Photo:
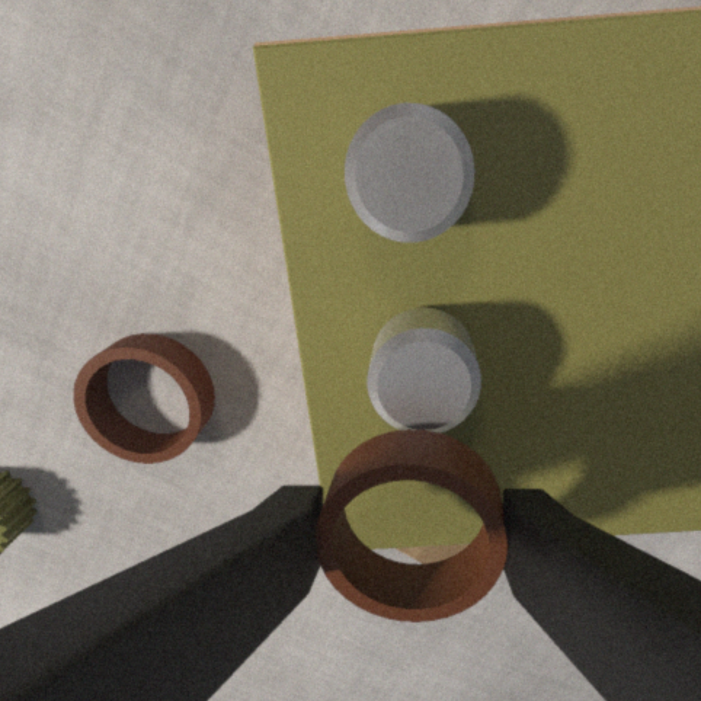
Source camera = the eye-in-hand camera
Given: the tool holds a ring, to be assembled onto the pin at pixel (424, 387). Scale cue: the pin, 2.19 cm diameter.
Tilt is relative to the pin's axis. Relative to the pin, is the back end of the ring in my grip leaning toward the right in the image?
No
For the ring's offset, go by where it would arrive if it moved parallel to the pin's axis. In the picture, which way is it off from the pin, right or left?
left
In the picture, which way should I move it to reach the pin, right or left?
right
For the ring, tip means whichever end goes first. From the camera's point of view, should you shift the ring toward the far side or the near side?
The near side
